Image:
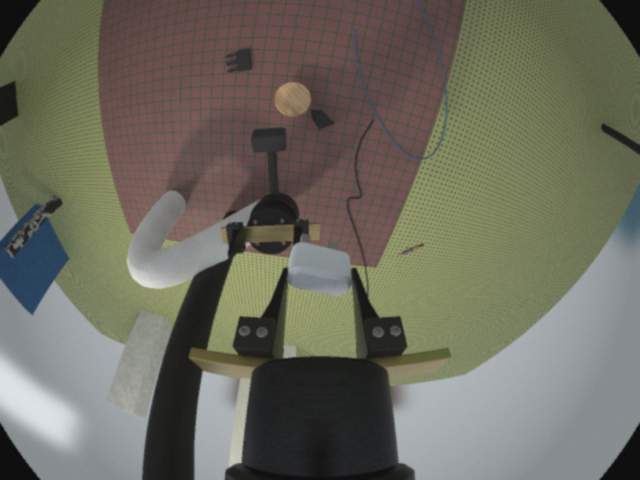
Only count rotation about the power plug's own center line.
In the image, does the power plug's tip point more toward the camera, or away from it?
away
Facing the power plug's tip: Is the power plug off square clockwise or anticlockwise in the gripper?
anticlockwise
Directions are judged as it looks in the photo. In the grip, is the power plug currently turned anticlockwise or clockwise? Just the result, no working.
clockwise
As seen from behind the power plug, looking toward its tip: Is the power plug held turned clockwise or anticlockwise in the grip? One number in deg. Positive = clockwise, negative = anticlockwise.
17.8
